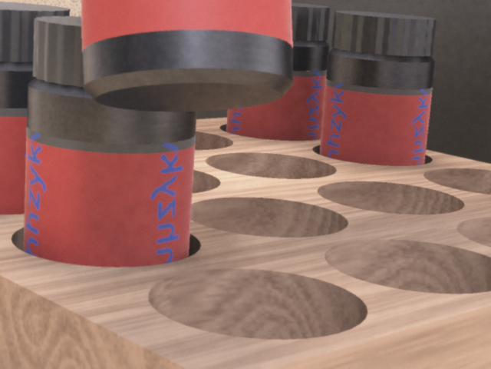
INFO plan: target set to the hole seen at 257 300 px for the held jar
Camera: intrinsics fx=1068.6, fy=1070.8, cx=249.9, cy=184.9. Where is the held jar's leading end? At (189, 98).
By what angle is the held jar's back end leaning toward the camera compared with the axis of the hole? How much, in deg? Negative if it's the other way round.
-16.1

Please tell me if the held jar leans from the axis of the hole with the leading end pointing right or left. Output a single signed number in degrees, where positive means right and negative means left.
5.5

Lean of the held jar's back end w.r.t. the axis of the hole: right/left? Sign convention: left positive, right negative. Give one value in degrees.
5.5

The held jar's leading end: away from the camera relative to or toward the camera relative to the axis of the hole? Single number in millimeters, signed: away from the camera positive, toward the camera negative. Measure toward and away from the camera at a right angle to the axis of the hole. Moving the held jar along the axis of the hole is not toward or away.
-9.5

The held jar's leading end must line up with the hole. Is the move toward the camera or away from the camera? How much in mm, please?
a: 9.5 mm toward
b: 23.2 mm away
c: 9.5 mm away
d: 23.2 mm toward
c

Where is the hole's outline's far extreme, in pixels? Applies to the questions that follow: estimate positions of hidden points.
(256, 269)

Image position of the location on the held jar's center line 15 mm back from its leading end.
(187, 13)

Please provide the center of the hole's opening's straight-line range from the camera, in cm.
20.5 cm

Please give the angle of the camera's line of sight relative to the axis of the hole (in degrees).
72.0 degrees

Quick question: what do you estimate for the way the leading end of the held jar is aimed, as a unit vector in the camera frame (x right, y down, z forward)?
[0.03, 1.00, -0.07]

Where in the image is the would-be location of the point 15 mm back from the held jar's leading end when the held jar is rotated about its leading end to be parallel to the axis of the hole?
(194, 11)

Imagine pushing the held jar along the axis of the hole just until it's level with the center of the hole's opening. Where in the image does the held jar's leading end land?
(176, 311)

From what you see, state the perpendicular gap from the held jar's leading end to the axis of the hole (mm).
17.7 mm
